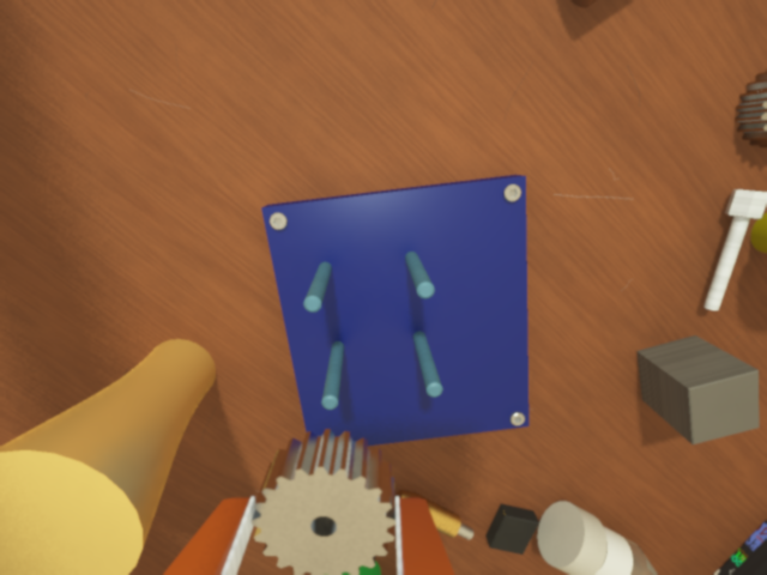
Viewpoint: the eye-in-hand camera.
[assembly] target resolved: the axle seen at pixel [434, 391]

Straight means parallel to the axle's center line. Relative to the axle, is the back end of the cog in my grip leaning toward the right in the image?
No
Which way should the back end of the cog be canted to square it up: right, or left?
It should be canted right.
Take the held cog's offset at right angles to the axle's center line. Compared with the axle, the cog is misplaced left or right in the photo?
Left
